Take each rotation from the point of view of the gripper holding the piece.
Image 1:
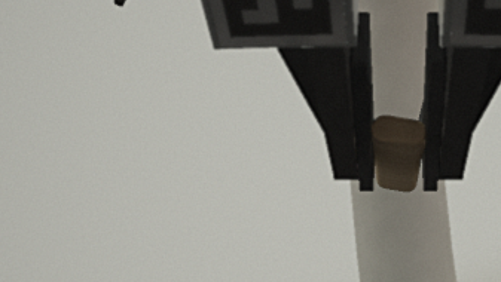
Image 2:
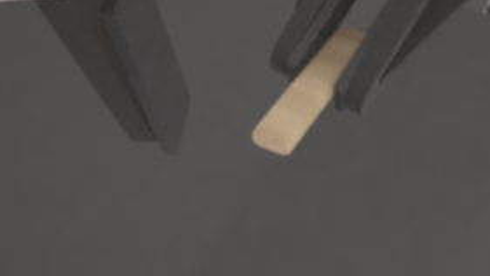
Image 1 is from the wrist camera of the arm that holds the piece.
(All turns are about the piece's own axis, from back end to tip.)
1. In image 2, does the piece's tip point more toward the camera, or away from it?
Toward
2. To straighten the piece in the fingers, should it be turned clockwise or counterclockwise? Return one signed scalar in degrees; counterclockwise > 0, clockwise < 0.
+10
